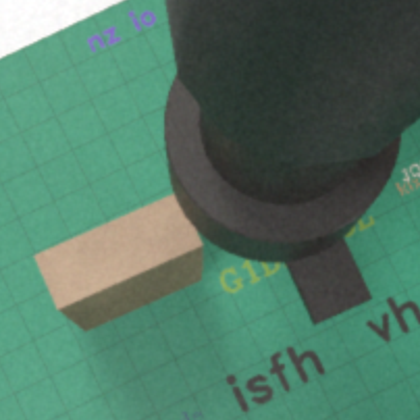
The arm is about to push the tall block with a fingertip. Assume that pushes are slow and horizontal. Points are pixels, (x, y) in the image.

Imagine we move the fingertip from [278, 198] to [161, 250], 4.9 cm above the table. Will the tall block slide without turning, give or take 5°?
Yes
